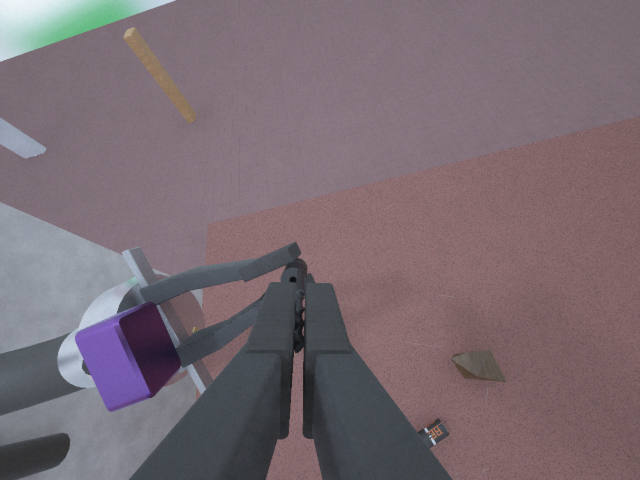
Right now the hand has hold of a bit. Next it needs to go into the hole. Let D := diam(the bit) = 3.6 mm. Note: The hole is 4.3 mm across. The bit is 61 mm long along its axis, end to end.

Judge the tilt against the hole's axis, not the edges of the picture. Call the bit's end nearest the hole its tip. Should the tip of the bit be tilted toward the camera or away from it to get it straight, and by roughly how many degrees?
Away from the camera, 3°
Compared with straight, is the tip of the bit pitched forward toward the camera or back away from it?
The tip is pitched forward toward the camera.
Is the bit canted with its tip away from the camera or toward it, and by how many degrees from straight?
Tip toward the camera, 3°
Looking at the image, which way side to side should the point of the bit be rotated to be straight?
Right
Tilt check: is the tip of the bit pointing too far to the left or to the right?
left
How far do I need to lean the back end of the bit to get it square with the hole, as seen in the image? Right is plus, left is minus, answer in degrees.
-4°
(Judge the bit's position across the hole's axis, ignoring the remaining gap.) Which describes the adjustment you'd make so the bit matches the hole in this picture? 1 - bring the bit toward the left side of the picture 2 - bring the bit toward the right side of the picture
1
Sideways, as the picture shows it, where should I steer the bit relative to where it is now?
Further left
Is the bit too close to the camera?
Yes.
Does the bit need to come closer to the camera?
No.
